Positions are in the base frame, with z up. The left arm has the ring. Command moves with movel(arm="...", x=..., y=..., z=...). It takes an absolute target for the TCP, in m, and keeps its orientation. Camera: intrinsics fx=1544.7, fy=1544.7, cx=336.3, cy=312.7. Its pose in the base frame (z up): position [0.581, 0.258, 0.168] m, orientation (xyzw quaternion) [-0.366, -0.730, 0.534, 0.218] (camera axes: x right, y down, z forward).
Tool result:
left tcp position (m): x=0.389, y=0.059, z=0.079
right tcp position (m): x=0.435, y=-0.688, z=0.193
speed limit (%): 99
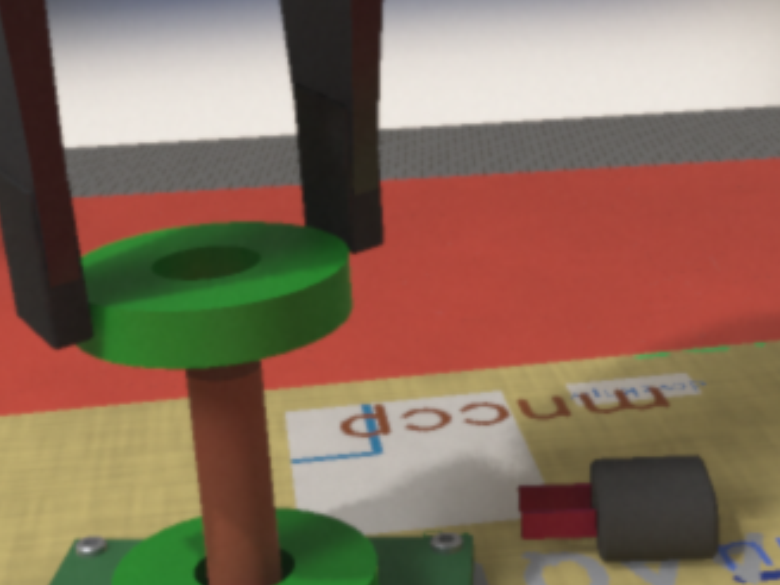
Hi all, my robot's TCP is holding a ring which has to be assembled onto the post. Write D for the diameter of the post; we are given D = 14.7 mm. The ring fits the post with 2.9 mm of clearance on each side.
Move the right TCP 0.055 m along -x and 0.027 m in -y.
movel(arm="right", x=0.380, y=-0.715, z=0.193)
